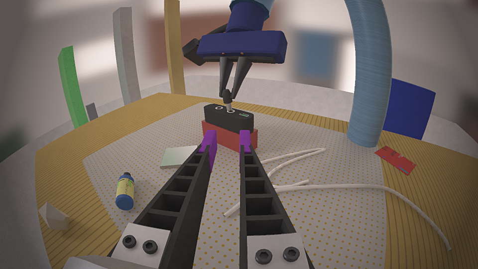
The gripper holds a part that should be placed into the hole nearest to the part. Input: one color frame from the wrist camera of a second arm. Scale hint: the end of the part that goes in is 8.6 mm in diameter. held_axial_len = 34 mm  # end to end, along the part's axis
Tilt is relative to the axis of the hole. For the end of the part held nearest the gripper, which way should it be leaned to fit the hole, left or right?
right
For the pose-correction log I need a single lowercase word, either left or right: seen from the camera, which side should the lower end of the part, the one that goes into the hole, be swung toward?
left
